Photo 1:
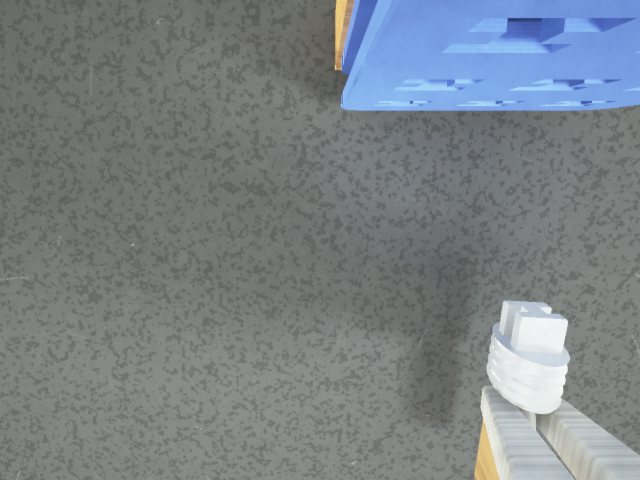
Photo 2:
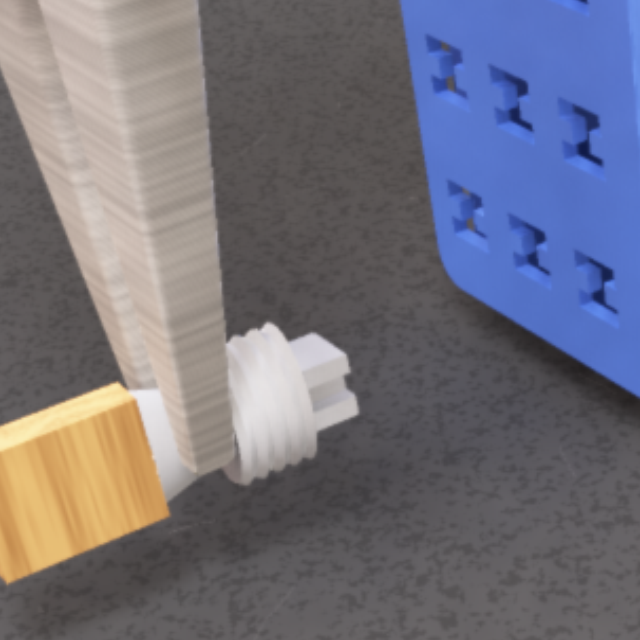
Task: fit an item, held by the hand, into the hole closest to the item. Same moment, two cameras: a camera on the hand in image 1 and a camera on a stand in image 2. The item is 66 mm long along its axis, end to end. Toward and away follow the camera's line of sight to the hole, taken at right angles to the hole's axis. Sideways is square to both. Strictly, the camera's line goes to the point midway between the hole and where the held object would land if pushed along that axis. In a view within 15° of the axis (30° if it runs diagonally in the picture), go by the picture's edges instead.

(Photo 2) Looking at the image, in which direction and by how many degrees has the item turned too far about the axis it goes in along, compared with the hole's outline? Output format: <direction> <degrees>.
counterclockwise 3
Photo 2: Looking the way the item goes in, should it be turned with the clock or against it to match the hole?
With it
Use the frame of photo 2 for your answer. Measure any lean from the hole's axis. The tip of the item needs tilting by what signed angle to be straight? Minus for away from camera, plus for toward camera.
-2°
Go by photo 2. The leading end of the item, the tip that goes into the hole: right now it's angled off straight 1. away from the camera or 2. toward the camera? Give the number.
2
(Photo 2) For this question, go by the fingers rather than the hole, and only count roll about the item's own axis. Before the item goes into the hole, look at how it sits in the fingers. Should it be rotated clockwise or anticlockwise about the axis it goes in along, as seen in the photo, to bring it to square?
It should be rotated clockwise.
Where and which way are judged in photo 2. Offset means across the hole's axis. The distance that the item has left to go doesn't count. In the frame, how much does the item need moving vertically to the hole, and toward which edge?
4.7 mm, toward the bottom edge
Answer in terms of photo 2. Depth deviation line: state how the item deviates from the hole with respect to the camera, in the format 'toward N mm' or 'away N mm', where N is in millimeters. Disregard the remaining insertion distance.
away 2.7 mm
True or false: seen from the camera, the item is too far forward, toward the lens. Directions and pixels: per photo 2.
False
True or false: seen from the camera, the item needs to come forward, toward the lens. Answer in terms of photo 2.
True
